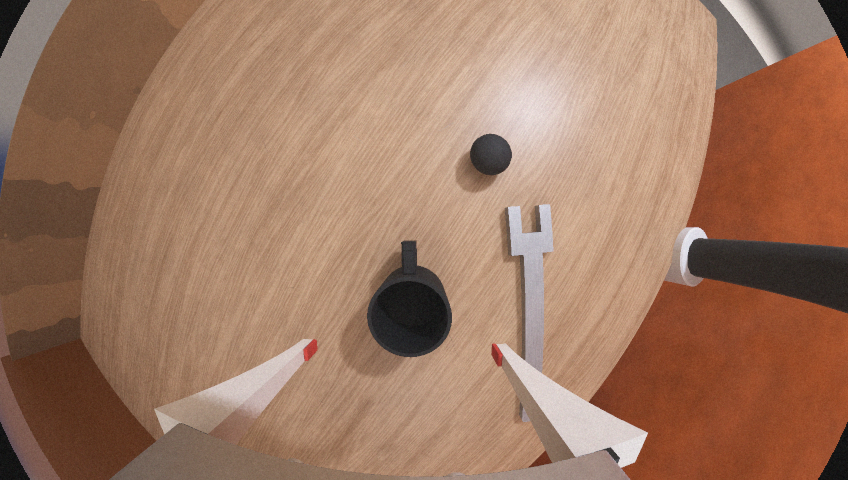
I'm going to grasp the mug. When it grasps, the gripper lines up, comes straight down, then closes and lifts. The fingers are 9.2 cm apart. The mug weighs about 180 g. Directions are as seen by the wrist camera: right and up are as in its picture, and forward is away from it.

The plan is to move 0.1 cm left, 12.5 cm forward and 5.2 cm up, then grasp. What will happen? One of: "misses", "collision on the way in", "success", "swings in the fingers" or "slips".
success

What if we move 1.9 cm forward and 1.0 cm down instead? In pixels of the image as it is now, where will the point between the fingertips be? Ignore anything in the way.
[405, 353]

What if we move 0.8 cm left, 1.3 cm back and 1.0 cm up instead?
[384, 341]
